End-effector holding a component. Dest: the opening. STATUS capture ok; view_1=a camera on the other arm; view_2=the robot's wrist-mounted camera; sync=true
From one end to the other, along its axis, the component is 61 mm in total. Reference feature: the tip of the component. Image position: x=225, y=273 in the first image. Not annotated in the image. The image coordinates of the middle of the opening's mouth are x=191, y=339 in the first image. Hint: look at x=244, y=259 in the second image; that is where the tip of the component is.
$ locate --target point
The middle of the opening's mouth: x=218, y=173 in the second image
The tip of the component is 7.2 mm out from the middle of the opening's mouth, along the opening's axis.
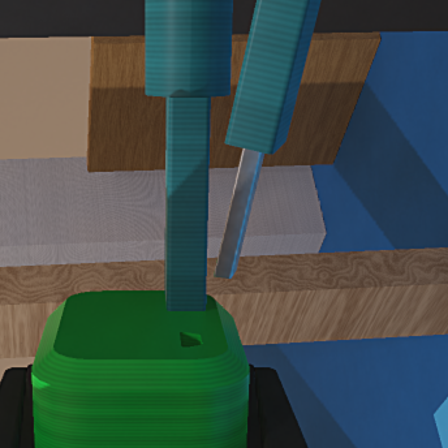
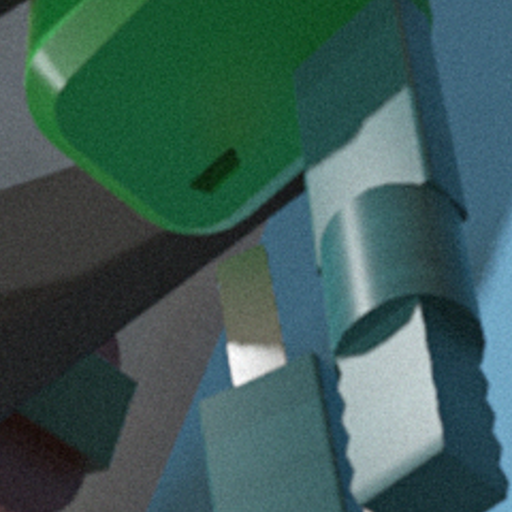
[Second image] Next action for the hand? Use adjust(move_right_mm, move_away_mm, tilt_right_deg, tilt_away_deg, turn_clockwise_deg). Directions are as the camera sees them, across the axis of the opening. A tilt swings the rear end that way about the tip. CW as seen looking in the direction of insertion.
adjust(-1.6, -3.0, -4, -11, -15)
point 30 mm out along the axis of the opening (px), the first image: x=196, y=32
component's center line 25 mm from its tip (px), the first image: x=287, y=11
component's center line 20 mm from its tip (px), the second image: x=280, y=464
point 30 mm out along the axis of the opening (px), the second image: x=236, y=432
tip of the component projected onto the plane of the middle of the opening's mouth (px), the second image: x=239, y=203
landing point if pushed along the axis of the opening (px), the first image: x=223, y=341

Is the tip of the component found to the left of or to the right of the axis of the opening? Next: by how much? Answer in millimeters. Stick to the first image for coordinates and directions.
right, 3.3 mm

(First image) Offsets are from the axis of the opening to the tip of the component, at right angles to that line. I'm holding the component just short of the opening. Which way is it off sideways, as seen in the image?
Right.

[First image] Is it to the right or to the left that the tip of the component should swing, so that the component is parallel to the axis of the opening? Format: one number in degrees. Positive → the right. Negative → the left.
11

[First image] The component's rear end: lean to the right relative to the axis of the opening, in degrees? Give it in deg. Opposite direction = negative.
11
